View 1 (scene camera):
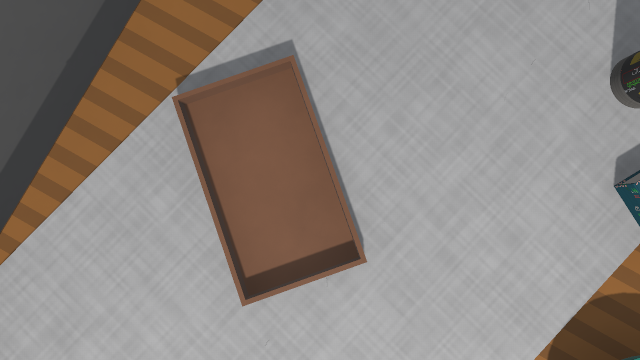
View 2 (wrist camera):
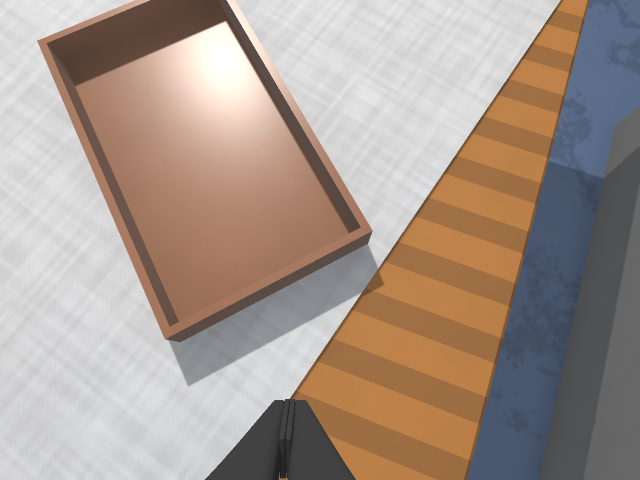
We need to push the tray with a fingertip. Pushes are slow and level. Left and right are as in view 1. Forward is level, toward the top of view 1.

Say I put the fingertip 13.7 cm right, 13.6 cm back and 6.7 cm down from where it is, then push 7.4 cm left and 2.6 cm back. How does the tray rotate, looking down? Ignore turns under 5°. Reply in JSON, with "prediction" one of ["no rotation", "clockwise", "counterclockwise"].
{"prediction": "clockwise"}
